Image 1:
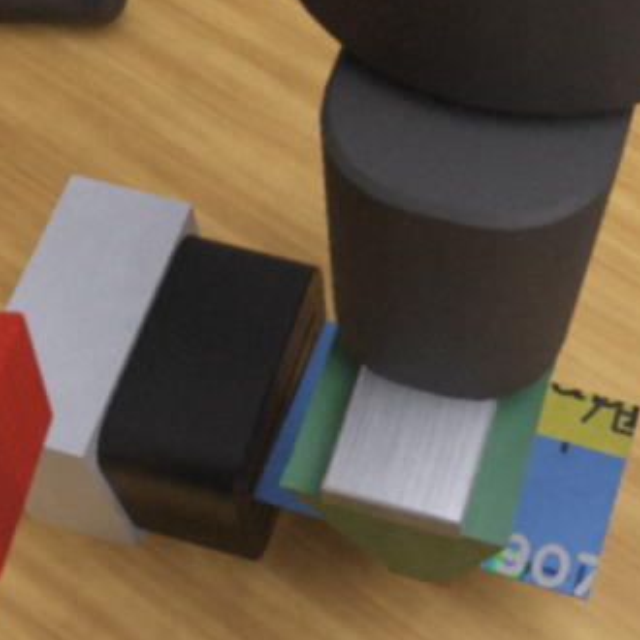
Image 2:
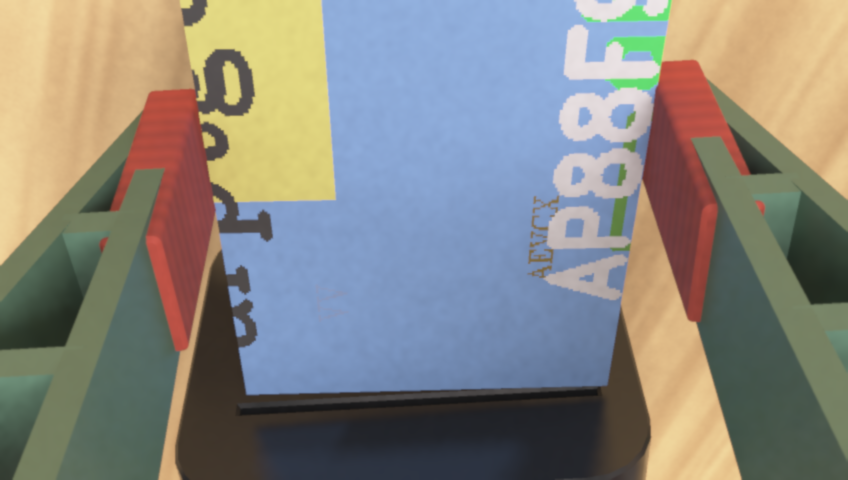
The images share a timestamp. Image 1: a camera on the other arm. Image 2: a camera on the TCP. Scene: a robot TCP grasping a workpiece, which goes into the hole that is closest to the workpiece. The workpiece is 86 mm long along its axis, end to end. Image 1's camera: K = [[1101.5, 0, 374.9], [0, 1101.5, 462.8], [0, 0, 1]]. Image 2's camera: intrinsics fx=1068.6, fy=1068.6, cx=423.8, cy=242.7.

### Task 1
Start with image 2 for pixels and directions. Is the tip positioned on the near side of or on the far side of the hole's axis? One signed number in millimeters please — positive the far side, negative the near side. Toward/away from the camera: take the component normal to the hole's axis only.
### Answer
-0.4
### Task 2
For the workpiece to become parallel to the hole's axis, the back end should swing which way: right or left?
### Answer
Left
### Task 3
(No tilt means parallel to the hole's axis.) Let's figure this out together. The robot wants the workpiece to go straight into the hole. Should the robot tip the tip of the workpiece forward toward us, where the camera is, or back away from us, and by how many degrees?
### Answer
Forward toward us, 2 degrees.
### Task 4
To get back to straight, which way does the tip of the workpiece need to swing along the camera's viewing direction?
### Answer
Toward the camera
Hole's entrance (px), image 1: (283, 399)
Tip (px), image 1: (291, 406)
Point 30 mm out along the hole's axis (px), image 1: (393, 428)
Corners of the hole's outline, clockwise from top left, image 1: (313, 313), (313, 316), (250, 490), (250, 488)
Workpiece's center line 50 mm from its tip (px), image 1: (475, 459)
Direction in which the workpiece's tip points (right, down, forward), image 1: [-0.94, -0.28, 0.17]
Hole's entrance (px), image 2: (418, 399)
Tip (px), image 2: (427, 388)
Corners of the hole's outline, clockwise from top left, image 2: (245, 405), (591, 386), (592, 393), (244, 412)
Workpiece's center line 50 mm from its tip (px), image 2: (427, 111)
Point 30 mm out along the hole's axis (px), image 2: (406, 247)
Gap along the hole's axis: 2.7 mm
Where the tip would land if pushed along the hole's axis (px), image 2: (428, 401)
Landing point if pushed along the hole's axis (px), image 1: (281, 403)
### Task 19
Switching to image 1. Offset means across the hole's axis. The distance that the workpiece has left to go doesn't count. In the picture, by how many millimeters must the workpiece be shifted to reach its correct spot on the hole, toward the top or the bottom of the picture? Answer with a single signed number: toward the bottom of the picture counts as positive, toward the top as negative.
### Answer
-1.2 mm
